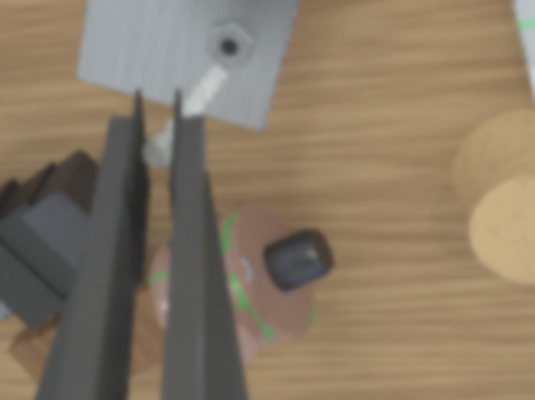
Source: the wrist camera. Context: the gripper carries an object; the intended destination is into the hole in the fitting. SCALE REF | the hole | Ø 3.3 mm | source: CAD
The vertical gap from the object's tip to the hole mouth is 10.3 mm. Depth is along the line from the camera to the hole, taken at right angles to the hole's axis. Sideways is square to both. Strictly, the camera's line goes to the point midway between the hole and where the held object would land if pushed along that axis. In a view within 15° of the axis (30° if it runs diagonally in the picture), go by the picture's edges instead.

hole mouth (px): [229, 47]
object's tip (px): [217, 74]
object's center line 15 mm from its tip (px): [182, 122]
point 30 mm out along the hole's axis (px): [192, 136]
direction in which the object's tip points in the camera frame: [0.34, -0.55, 0.76]
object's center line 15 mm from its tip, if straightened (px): [198, 120]
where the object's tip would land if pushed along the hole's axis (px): [229, 47]
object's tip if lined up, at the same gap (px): [218, 74]

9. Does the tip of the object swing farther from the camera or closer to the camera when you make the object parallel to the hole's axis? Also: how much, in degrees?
6° farther

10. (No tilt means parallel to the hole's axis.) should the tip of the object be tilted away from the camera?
yes

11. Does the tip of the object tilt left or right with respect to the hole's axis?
right
